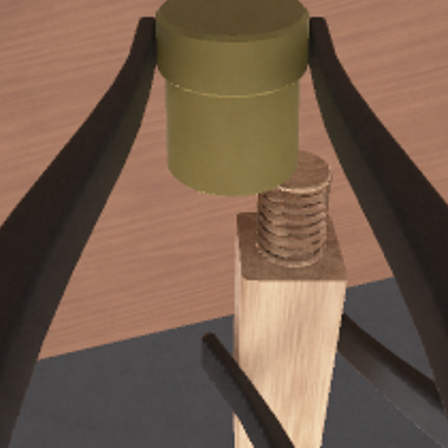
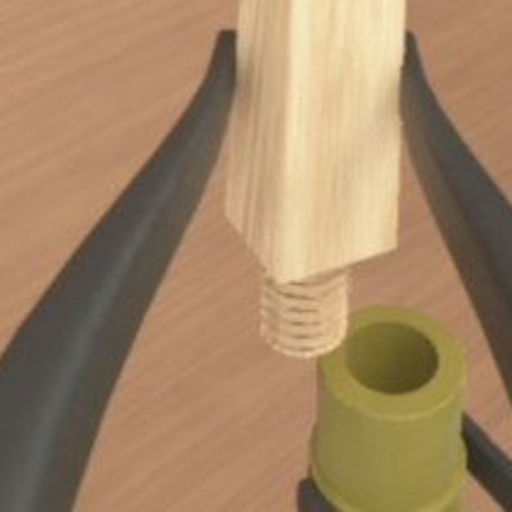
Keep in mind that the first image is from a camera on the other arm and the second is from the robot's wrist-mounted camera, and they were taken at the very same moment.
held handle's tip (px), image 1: x=296, y=167
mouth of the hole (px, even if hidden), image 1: x=232, y=159
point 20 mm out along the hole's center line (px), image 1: x=232, y=243
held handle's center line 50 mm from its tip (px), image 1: x=279, y=351
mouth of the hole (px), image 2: x=391, y=356
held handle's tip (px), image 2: x=303, y=326
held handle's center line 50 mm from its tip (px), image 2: x=317, y=66
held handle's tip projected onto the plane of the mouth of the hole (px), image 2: x=303, y=358
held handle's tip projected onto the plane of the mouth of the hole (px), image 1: x=296, y=139
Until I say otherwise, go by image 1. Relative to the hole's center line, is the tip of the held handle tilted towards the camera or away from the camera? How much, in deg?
towards, 1 degree
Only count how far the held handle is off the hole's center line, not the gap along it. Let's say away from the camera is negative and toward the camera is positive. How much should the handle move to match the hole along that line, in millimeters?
+8.7 mm
